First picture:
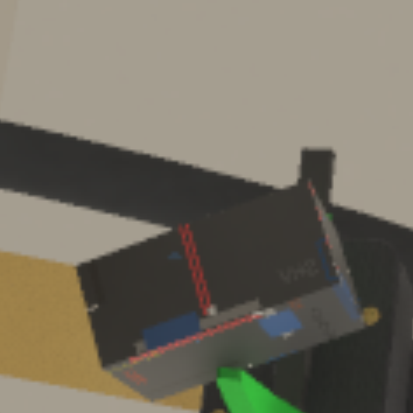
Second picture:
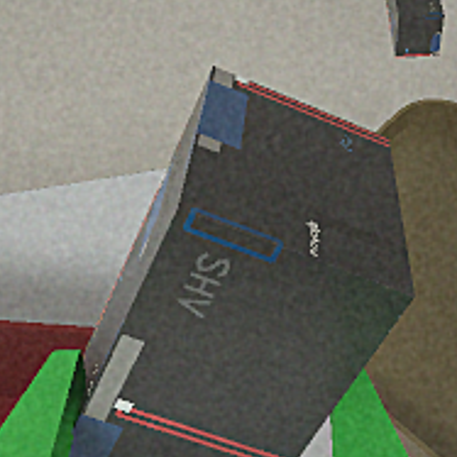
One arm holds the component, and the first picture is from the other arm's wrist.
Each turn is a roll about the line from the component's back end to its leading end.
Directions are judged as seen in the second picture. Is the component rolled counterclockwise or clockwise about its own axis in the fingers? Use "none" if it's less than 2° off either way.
clockwise
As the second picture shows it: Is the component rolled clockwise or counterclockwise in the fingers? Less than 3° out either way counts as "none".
clockwise
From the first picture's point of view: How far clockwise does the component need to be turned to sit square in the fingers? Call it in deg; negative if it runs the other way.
24
